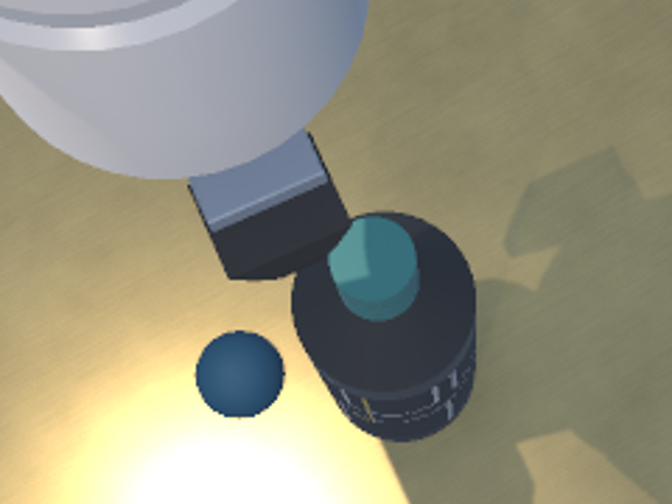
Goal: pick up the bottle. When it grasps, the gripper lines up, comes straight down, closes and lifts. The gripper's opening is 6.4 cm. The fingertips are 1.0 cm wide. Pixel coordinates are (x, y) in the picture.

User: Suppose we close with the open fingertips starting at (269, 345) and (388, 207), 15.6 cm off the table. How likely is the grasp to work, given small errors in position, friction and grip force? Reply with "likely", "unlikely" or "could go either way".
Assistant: unlikely
